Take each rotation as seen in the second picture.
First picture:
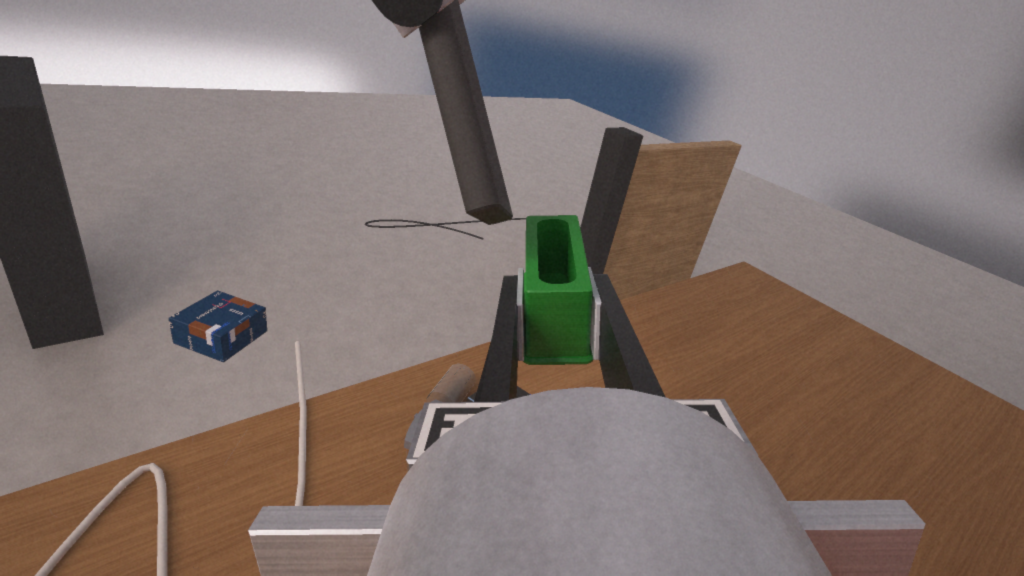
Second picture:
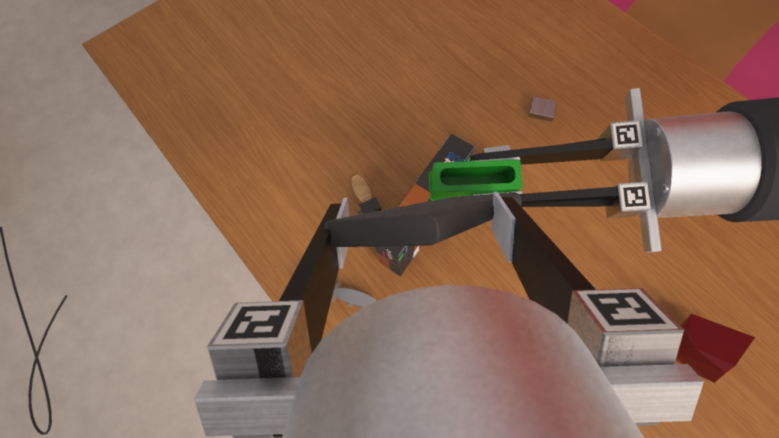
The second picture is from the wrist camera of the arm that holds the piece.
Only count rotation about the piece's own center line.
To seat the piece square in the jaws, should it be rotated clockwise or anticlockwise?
Clockwise
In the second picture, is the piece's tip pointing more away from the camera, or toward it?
Away
